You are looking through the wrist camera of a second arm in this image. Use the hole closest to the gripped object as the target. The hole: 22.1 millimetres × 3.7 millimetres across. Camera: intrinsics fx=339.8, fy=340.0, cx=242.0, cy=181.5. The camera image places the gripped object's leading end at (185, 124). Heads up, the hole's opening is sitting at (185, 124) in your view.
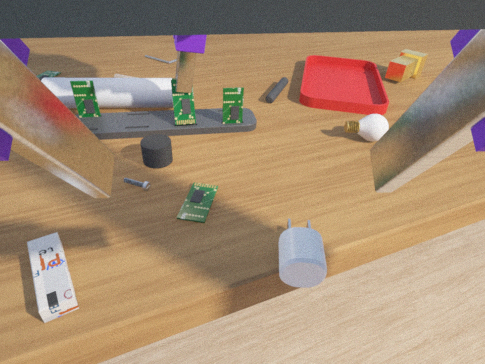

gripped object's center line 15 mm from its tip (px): (184, 108)
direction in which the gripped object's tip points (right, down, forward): [0.05, 0.96, 0.28]
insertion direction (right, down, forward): [-0.04, 0.80, 0.60]
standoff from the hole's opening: 1.3 mm
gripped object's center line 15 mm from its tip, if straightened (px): (184, 109)
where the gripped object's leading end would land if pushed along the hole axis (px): (185, 125)
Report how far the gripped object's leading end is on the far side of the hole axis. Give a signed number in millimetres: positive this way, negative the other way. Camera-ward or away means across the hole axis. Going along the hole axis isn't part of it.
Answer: -1.3
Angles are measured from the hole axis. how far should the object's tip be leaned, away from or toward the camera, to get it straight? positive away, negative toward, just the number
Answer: +21°
